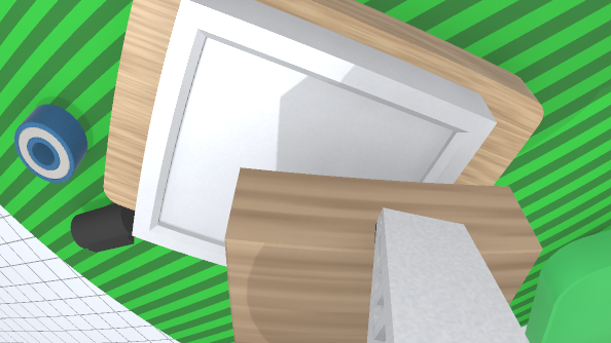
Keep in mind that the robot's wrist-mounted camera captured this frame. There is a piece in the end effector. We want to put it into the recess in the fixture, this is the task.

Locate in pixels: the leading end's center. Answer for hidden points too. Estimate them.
(361, 269)
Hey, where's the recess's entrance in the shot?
(290, 190)
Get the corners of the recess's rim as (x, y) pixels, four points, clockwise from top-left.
(203, 39), (458, 136), (351, 284), (156, 229)
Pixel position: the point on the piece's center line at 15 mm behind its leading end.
(366, 318)
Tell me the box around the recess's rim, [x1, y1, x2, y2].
[156, 39, 458, 284]
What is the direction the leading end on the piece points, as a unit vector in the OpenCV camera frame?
[-0.11, -0.49, 0.87]
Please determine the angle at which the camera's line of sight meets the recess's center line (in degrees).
42.1 degrees
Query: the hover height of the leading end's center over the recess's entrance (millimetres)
16.3 mm
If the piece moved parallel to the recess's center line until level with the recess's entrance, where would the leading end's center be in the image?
(356, 223)
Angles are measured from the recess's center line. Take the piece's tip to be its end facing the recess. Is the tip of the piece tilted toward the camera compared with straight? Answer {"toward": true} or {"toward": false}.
{"toward": false}
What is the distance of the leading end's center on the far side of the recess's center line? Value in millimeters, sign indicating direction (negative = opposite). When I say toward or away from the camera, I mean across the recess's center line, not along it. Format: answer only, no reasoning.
12.2
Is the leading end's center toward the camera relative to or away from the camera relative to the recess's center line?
away
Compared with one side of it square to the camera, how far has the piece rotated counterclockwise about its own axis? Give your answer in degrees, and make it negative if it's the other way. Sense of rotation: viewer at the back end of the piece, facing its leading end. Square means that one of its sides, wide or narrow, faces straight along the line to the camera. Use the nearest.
-13.0
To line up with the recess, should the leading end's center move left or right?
left
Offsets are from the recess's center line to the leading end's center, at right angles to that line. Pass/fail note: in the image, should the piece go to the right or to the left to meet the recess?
To the left
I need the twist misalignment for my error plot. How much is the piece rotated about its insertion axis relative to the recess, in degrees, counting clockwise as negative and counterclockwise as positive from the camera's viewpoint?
16.1°
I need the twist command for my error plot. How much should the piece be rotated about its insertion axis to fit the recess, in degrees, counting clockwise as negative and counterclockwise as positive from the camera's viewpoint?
-16.1°
